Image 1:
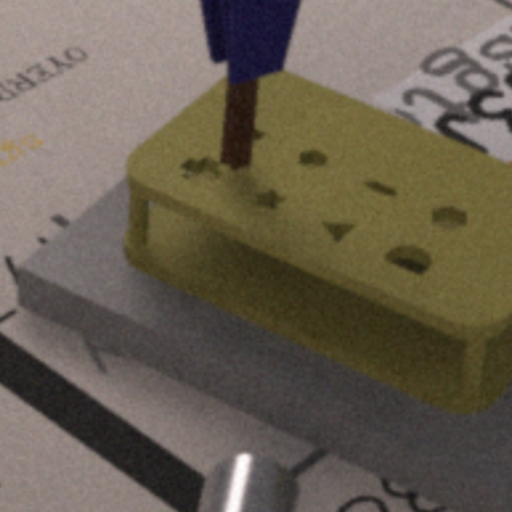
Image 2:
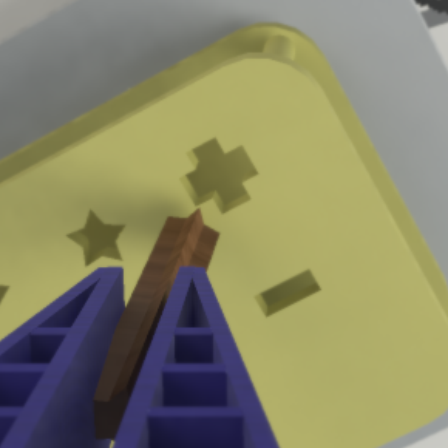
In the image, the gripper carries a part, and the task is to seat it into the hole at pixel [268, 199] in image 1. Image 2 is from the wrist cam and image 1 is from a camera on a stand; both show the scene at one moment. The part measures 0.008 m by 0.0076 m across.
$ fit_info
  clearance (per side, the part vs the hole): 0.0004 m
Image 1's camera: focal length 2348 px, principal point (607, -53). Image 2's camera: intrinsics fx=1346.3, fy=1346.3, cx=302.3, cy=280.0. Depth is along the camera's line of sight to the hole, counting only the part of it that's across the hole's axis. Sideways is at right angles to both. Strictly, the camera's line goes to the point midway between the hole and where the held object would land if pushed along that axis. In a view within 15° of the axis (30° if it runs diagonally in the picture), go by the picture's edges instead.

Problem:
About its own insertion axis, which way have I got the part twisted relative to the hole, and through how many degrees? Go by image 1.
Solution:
Clockwise, through 28.7 degrees.
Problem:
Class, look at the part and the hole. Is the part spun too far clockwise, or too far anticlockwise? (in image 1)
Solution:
clockwise
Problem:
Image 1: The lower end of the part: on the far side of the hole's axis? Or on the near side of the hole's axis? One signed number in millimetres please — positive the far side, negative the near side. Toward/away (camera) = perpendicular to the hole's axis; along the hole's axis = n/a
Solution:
+11.4
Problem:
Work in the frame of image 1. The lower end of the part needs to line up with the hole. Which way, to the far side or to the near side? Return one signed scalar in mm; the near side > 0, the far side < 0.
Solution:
+11.4
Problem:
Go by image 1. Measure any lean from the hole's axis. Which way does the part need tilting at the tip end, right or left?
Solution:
Right
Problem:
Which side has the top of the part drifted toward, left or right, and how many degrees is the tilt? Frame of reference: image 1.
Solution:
Right, 1.6°
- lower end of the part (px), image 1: (236, 162)
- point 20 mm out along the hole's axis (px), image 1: (273, 137)
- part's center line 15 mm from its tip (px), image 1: (240, 116)
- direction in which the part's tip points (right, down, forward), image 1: [-0.16, 0.83, 0.54]
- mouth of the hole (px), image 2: (97, 239)
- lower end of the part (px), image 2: (191, 232)
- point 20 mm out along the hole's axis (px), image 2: (72, 288)
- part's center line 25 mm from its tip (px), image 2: (165, 297)
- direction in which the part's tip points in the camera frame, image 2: [0.06, -0.37, 0.93]
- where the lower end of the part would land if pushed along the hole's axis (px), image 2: (193, 226)
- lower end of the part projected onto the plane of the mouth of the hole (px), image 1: (235, 170)
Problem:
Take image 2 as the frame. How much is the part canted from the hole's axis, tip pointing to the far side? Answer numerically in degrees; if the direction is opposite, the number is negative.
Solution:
-1.5
